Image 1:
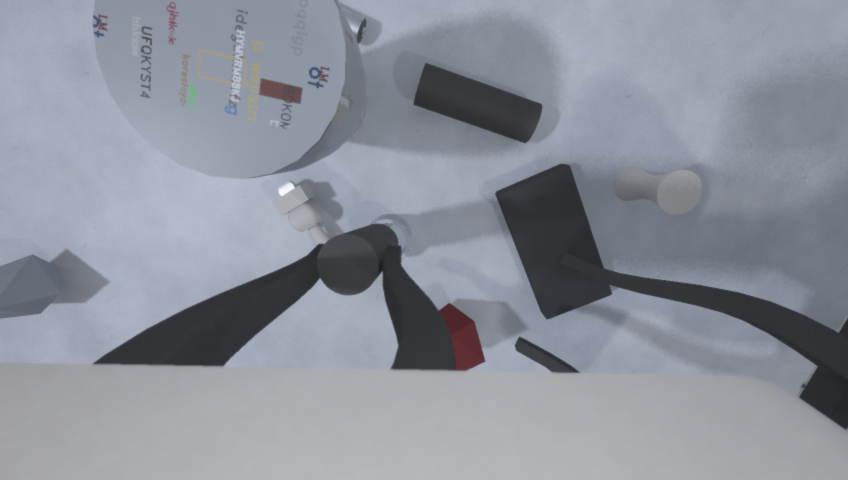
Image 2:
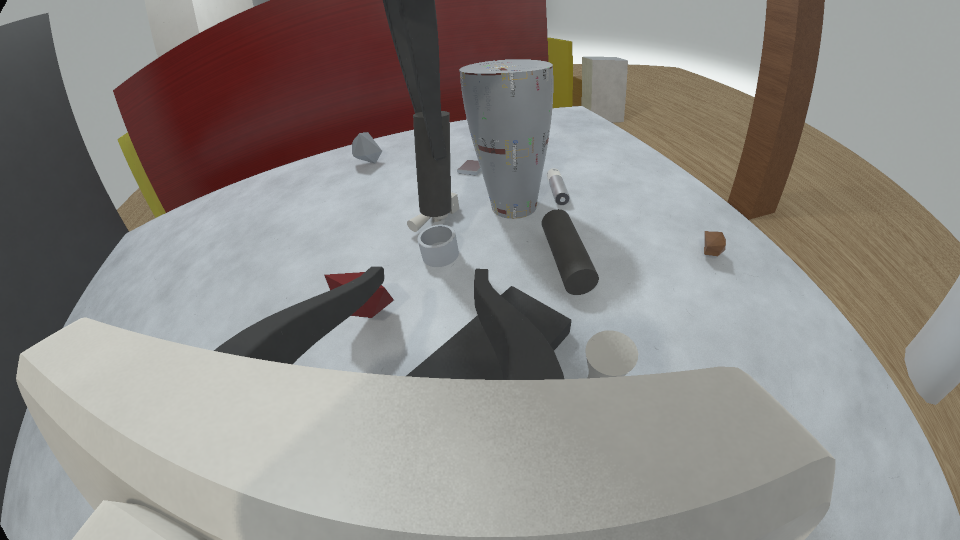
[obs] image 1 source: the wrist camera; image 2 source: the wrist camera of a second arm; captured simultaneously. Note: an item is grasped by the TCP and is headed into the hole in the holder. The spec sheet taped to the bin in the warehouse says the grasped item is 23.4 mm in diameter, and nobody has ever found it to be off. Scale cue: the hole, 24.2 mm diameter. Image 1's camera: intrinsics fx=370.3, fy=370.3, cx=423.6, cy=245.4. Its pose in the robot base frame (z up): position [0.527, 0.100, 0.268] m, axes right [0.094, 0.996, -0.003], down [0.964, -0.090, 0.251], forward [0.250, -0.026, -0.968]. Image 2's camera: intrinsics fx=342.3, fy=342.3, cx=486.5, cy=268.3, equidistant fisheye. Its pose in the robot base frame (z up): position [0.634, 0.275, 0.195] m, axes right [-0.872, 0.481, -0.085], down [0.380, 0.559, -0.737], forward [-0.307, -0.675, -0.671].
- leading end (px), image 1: x=377, y=244
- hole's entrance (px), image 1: x=386, y=242
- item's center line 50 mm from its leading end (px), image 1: x=358, y=257
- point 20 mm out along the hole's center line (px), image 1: x=383, y=250
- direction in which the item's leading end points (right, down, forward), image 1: [0.04, -0.12, 0.99]
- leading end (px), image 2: x=435, y=209
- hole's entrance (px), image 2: x=436, y=235
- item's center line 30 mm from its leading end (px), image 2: x=433, y=170
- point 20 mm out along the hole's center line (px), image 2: x=431, y=213
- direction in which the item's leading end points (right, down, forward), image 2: [-0.03, 0.80, 0.61]
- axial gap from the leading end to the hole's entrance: 20.4 mm
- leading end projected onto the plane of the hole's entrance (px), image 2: x=440, y=231
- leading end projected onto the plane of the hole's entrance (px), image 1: x=381, y=235
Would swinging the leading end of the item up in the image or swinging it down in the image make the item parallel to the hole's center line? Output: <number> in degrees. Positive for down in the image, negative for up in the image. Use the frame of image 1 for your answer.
-8
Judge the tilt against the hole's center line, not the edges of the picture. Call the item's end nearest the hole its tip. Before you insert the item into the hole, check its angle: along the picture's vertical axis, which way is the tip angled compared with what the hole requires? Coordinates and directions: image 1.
Down
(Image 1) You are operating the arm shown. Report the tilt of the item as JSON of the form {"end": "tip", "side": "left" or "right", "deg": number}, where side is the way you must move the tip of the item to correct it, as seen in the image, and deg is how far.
{"end": "tip", "side": "left", "deg": 2}
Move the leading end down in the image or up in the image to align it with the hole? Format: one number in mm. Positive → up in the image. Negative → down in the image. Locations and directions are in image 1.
-4.1
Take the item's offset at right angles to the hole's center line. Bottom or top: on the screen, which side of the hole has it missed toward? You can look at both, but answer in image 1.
top
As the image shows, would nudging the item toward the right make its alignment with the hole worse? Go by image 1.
No
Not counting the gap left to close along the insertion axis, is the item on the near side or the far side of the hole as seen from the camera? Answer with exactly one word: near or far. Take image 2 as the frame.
far
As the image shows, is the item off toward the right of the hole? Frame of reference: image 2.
Yes
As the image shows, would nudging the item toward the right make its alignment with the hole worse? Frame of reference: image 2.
Yes
